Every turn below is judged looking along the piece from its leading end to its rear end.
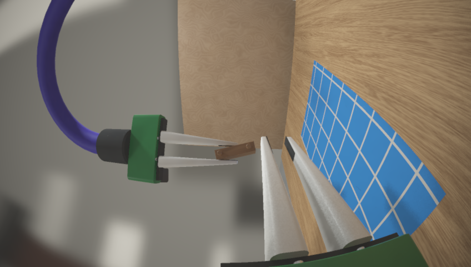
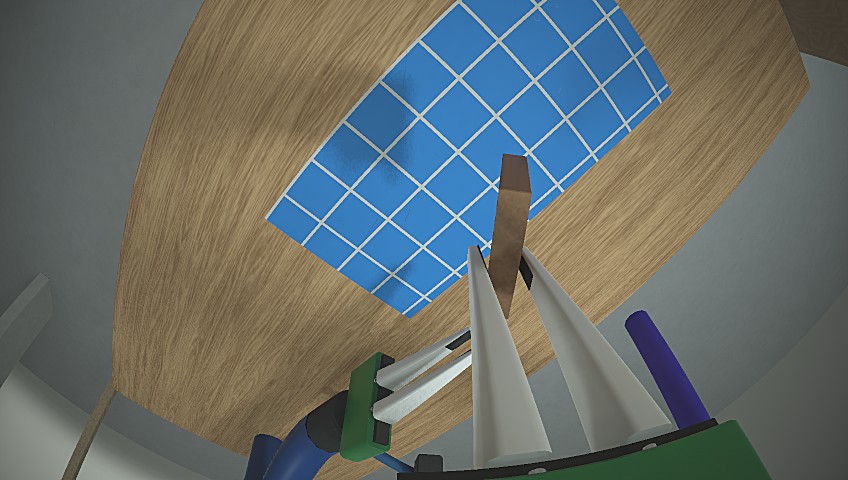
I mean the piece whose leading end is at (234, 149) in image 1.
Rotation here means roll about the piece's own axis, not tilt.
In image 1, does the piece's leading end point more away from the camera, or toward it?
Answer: Toward
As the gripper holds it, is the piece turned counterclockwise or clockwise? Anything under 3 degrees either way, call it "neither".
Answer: Counterclockwise
